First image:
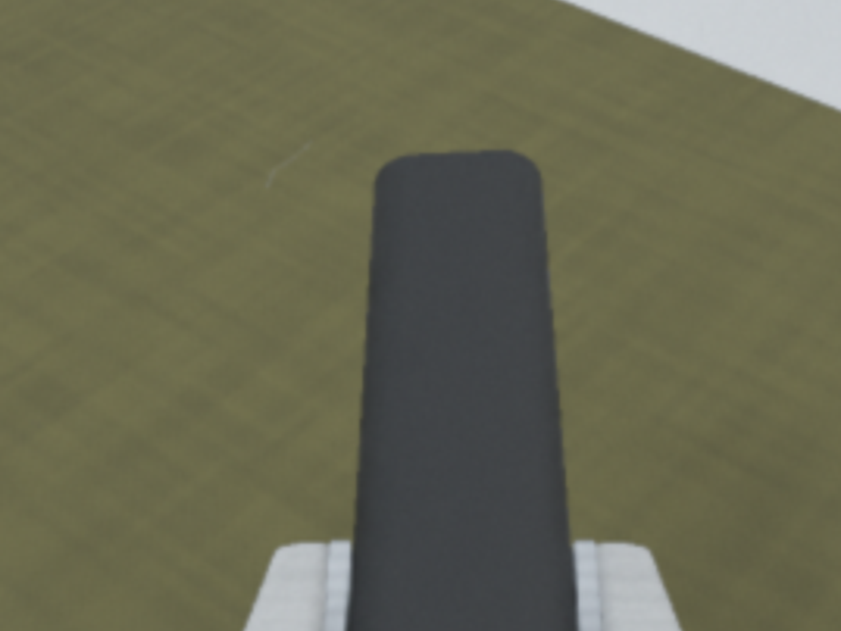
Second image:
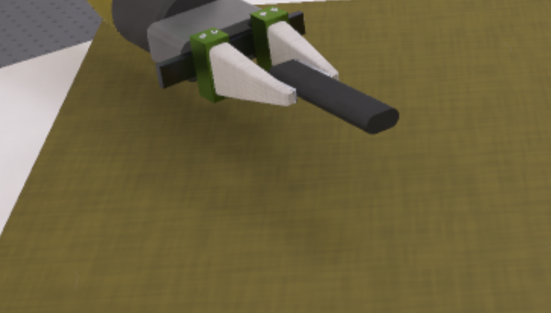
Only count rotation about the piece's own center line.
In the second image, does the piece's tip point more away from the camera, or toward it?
Toward
